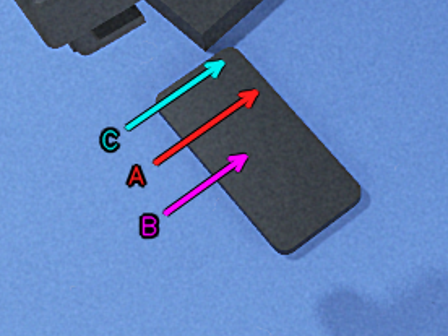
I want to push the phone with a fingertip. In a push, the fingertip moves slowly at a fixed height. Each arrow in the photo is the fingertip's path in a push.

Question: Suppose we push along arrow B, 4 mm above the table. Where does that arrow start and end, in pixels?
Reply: From (166, 212) to (244, 156)

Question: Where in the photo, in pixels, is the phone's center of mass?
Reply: (256, 147)

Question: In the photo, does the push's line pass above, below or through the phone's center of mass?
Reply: Through it

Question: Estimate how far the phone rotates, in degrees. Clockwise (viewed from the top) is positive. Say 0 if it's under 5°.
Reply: 0
